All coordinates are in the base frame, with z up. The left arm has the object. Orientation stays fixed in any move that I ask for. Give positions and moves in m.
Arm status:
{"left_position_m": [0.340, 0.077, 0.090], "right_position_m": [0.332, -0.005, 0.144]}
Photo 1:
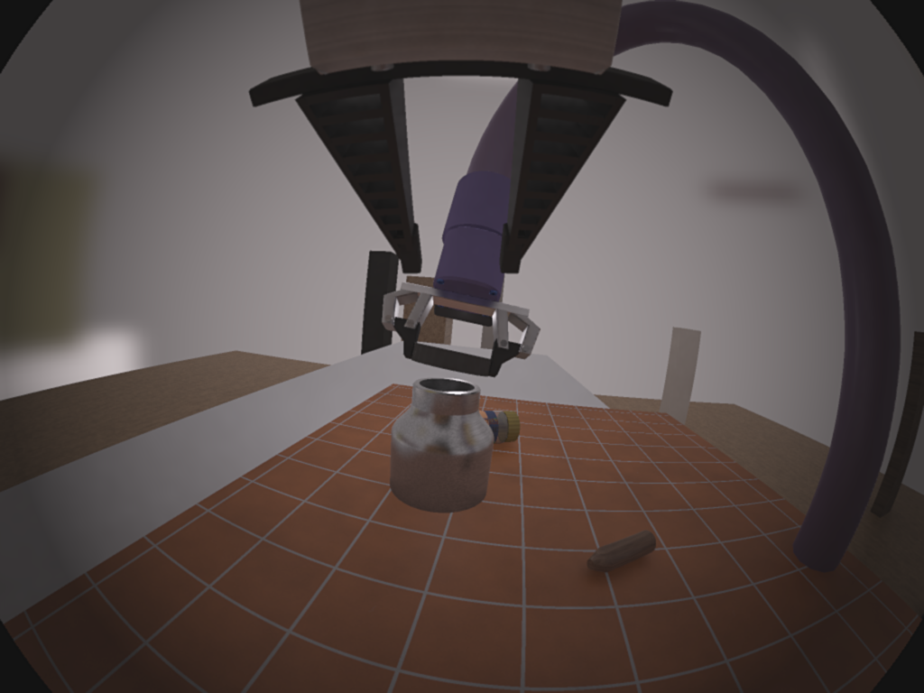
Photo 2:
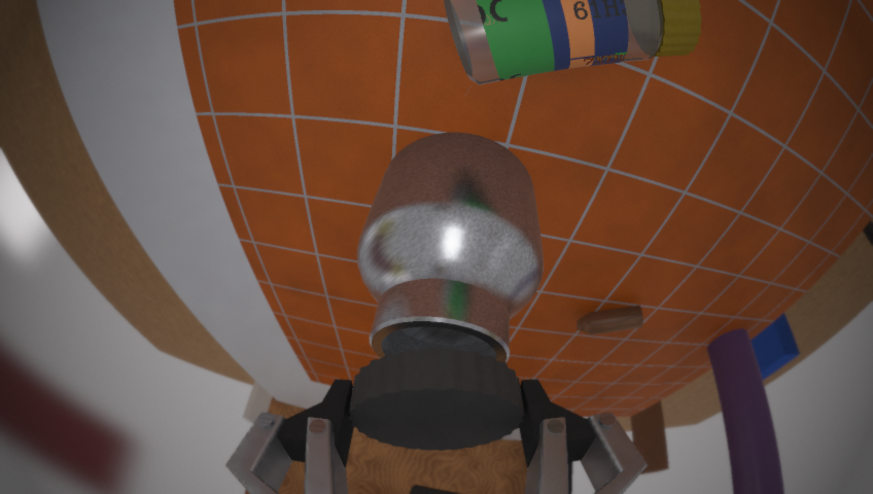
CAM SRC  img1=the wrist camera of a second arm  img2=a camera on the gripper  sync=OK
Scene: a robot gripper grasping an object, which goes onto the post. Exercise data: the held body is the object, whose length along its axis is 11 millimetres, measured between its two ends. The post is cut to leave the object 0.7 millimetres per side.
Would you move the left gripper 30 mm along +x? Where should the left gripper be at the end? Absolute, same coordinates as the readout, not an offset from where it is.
[0.370, 0.077, 0.090]
